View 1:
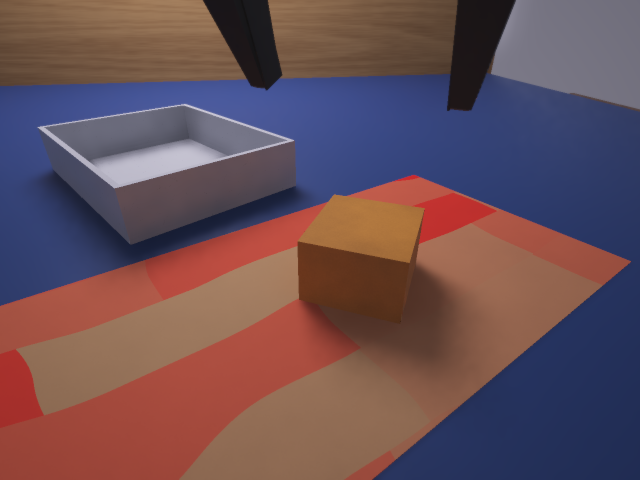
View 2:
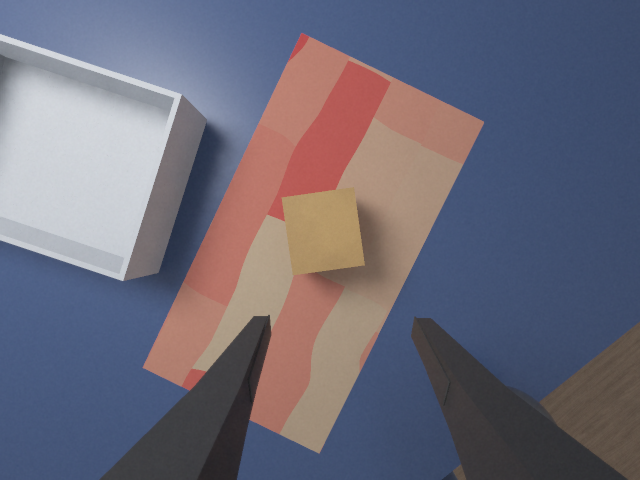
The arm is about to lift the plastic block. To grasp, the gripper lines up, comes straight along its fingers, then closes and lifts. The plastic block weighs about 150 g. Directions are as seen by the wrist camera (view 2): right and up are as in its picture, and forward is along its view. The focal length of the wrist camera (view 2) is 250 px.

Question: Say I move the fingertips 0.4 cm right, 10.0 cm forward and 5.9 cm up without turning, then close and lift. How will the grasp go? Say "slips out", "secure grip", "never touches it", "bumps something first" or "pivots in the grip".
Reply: bumps something first

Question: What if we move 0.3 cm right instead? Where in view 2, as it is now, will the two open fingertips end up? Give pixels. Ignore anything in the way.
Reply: (276, 324) and (418, 326)

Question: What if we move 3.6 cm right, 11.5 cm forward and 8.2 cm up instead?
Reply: (330, 200) and (405, 200)
